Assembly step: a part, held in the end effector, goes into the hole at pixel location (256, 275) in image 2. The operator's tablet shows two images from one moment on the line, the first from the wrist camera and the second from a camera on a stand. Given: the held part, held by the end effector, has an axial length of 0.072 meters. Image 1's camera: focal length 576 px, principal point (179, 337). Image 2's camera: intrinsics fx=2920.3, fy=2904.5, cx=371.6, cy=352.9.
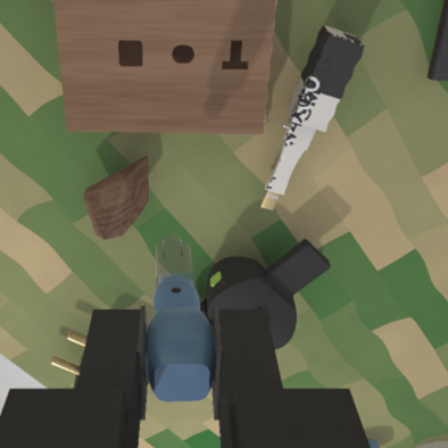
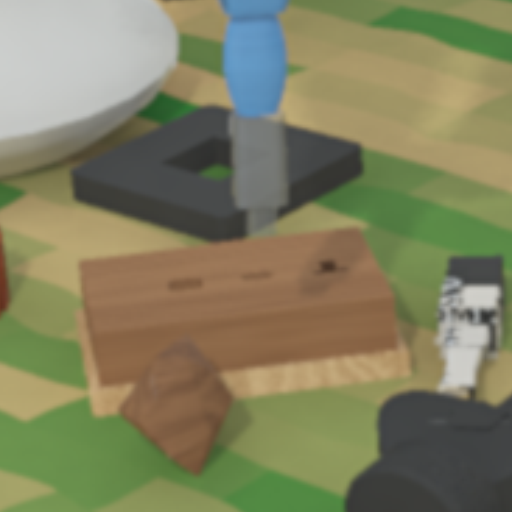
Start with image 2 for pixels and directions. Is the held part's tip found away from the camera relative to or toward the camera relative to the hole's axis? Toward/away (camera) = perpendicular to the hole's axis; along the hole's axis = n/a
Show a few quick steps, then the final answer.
Leading end at (262, 233), hole at (256, 275)
Gap along the axis ≈ 27.4 mm
Pushed straight in, it lands at (274, 354)
Its miss has a component of 80.0 px toward the camera
Scale that way ≈ 1.54 px/mm
Offset = 80.0 / 1.54 = 51.9 mm
Final answer: toward

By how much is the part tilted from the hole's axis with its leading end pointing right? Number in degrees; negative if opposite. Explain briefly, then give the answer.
Leading end at (262, 233)
30 mm back along its center line: (256, 96)
If it were straight, that would be at (249, 97)
The difference has a component of 7.0 px right
At about 4.84 px/mm, that's 7.0 / 4.84 = 1.4 mm
Its tail end leans asin(1.4 / 30) = 3° that way, so its leading end points left
Final answer: -3

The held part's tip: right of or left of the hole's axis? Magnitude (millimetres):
right, 2.1 mm

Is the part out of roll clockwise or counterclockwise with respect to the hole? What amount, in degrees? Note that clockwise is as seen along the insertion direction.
counterclockwise, 1 degree

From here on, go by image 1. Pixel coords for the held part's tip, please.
(172, 241)

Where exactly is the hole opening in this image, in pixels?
(183, 54)

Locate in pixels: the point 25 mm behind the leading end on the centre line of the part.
(174, 279)

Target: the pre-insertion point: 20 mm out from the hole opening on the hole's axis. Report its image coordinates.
(183, 66)

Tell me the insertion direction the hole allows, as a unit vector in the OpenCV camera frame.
[0.01, -0.58, 0.81]

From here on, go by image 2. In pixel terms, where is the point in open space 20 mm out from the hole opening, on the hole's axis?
(249, 193)

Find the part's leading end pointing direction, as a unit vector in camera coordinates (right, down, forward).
[0.03, 0.93, 0.36]

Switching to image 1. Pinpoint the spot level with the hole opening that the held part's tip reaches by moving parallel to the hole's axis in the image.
(173, 208)

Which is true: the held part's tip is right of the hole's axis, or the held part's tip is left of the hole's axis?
left

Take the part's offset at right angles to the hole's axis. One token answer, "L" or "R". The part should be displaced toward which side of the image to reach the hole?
R

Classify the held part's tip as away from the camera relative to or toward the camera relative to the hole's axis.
away
